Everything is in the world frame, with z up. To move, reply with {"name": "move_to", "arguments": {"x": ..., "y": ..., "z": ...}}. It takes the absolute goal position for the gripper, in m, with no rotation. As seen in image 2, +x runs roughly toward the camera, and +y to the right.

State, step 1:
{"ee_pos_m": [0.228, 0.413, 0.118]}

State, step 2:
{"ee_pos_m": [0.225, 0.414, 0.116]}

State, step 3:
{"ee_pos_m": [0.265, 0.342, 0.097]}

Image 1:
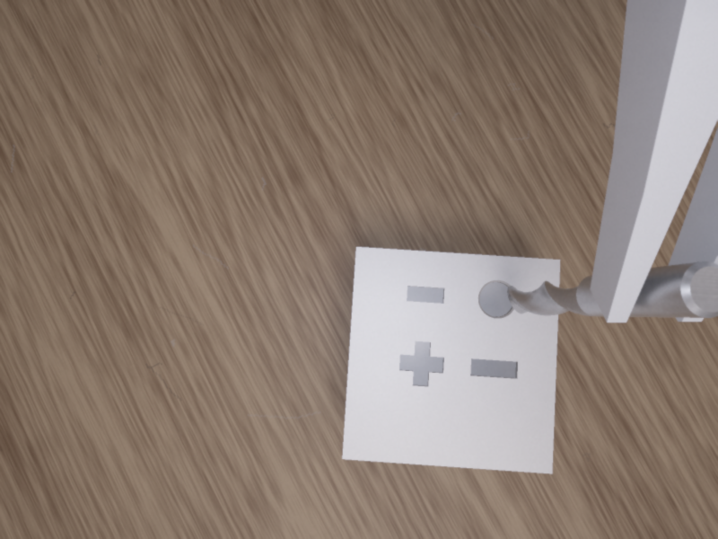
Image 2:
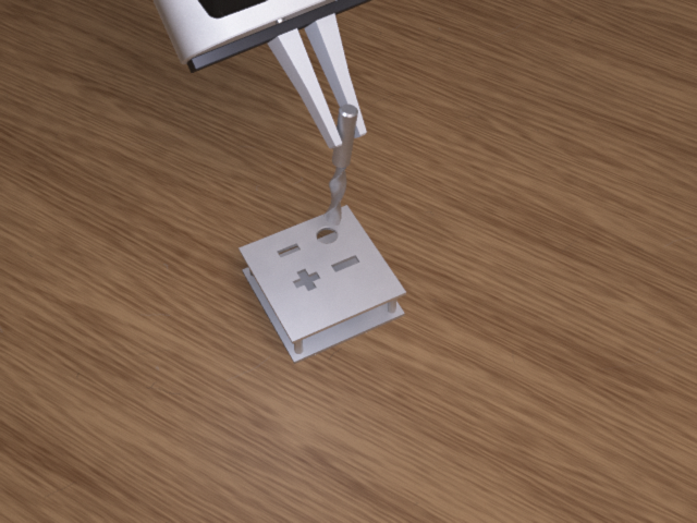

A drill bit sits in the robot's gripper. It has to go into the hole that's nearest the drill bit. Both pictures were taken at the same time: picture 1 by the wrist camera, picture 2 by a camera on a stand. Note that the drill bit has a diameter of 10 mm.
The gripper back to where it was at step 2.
{"name": "move_to", "arguments": {"x": 0.225, "y": 0.414, "z": 0.116}}

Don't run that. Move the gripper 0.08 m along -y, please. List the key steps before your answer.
Now at [0.265, 0.342, 0.097]
Move by [0.000, -0.080, 0.000]
x: 0.265 + 0.000 = 0.265
y: 0.342 - 0.080 = 0.262
z: 0.097 + 0.000 = 0.097
Answer: {"name": "move_to", "arguments": {"x": 0.265, "y": 0.262, "z": 0.097}}
